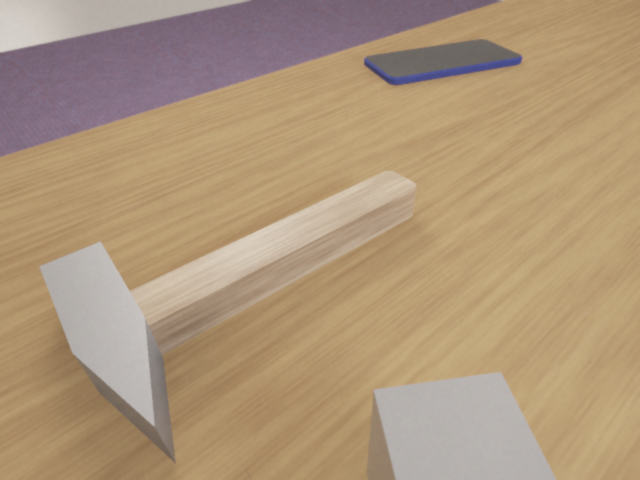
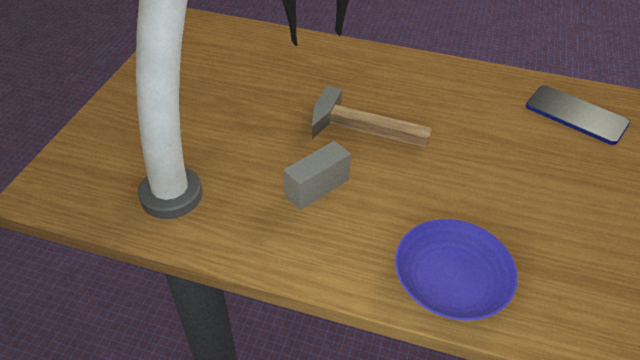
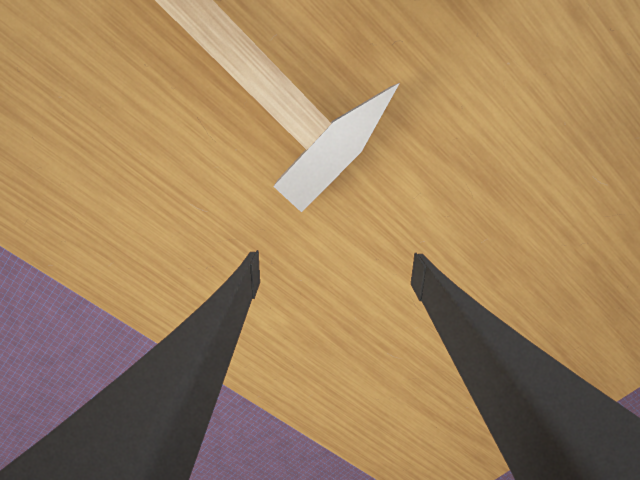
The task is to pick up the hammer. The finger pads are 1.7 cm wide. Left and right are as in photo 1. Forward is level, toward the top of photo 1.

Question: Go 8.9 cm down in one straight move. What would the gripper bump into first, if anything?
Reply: Nothing
